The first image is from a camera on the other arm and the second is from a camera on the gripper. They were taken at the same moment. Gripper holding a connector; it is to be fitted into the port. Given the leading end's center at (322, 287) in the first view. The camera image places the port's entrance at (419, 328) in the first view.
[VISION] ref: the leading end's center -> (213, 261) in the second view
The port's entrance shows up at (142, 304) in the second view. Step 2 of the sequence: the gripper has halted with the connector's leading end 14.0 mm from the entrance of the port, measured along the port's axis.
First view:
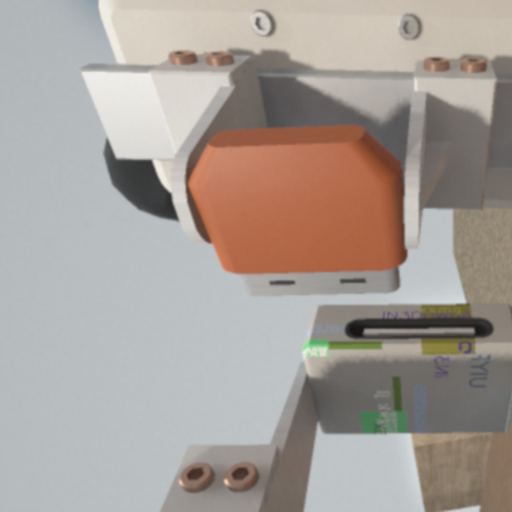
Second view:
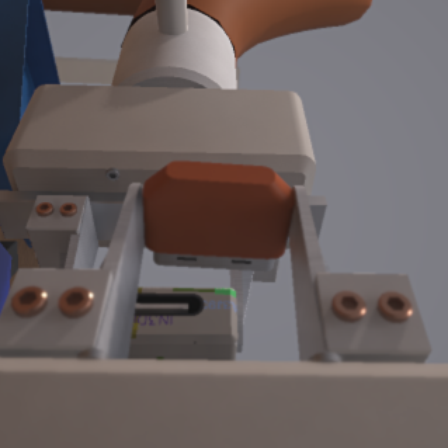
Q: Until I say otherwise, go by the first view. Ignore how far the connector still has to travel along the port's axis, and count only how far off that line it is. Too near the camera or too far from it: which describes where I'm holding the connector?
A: Too near the camera.
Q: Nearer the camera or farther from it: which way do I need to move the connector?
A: Farther from it.
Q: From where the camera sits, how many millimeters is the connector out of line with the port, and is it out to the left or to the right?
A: 20.4 mm, to the left
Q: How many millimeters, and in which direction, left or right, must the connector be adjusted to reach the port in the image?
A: 20.4 mm, right
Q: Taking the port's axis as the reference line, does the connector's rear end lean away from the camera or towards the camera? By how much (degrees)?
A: 3° towards
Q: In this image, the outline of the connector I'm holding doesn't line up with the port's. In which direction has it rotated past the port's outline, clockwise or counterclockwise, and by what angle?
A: Clockwise, 2°.
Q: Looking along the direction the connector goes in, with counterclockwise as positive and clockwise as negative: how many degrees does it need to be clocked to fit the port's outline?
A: 2°
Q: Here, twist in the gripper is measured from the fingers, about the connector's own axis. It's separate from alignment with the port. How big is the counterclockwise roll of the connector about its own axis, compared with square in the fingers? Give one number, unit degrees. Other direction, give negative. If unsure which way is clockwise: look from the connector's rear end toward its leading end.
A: 0
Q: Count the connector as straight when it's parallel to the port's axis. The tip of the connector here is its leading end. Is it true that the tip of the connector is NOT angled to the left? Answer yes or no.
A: yes
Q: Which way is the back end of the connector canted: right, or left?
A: It's canted left.
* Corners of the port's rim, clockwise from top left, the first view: (350, 321), (487, 320), (490, 335), (348, 336)
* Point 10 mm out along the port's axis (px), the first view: (418, 292)
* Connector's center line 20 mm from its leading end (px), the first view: (300, 195)
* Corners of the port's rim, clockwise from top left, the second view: (85, 295), (200, 296), (199, 313), (81, 312)
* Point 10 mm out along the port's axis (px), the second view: (139, 282)
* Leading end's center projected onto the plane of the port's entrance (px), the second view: (212, 293)
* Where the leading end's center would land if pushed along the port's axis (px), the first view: (332, 339)
